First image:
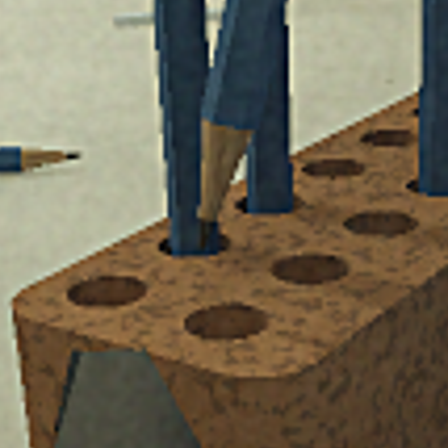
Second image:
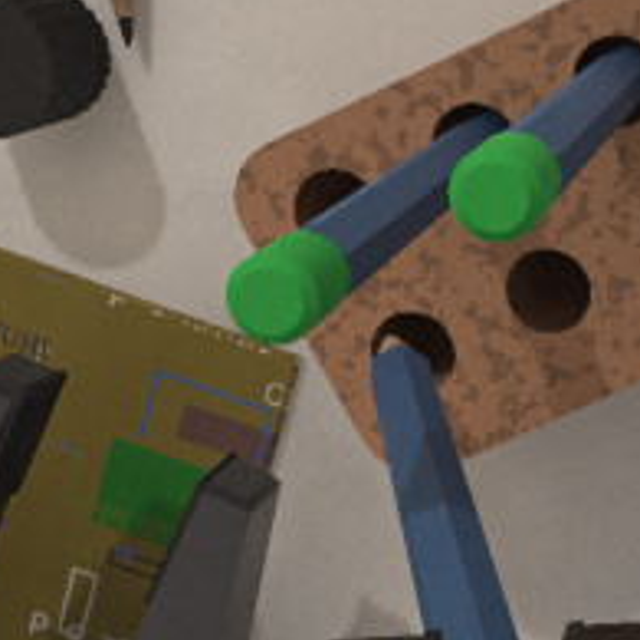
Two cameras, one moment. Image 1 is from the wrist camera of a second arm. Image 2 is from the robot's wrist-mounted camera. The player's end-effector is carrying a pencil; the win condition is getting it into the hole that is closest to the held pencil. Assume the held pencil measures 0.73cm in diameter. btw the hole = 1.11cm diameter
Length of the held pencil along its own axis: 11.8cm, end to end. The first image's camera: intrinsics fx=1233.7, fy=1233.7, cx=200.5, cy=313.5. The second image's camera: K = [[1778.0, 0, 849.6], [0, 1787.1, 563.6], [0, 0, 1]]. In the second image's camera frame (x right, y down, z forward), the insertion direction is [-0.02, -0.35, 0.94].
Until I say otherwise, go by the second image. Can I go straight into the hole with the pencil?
No. Tilt the pencil's back end 16° to the left and 3° toward the top of the picture, pivoting on its leading end. Move the pencil 4.3 mm toward the bottom of the picture. Then push it straight in.
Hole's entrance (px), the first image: [227, 321]
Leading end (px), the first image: [201, 248]
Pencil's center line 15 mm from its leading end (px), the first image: [227, 133]
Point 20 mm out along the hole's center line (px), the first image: [218, 170]
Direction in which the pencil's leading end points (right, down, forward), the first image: [-0.21, 0.93, 0.31]
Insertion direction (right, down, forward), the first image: [0.06, 0.91, 0.41]
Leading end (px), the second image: [389, 336]
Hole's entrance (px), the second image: [413, 353]
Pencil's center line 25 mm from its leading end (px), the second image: [405, 395]
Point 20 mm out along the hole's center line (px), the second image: [377, 393]
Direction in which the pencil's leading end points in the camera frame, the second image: [-0.30, -0.38, 0.88]
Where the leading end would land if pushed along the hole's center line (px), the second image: [404, 320]
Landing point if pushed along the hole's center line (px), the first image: [205, 312]

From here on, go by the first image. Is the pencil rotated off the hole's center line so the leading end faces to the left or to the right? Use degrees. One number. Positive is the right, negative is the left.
-16

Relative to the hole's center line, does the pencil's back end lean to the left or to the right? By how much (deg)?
16° right
